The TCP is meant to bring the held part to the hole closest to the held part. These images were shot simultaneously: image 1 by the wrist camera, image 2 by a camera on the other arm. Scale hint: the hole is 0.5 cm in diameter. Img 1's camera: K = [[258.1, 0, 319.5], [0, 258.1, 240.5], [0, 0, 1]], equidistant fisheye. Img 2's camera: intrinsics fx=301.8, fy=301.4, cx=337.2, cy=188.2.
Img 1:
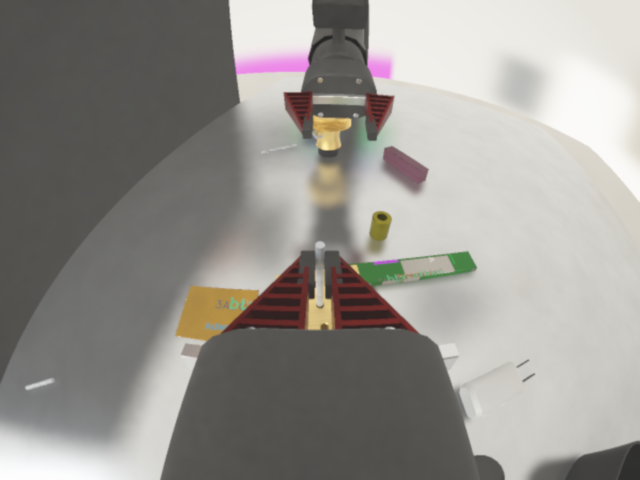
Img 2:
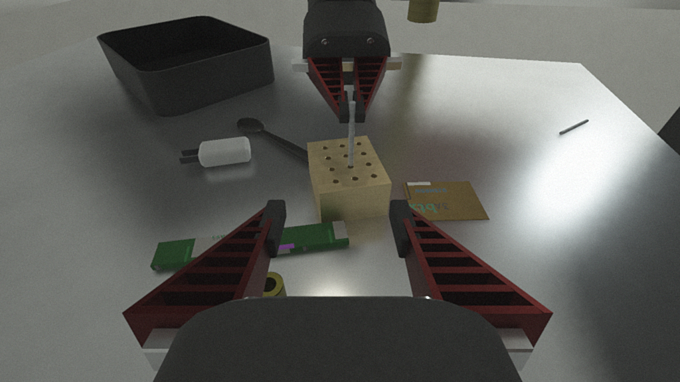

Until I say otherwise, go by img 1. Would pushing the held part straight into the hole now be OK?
Yes. It's lined up and straight, so slide it straight in.
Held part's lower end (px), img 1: [319, 303]
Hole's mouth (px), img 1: [320, 304]
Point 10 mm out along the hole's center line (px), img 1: [320, 296]
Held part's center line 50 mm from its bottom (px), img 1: [320, 249]
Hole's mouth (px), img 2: [350, 166]
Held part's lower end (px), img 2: [350, 164]
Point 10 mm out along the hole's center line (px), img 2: [350, 156]
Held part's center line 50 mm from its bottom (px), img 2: [352, 106]
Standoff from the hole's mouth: 2 mm
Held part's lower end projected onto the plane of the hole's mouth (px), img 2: [350, 166]
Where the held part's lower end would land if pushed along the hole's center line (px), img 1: [319, 305]
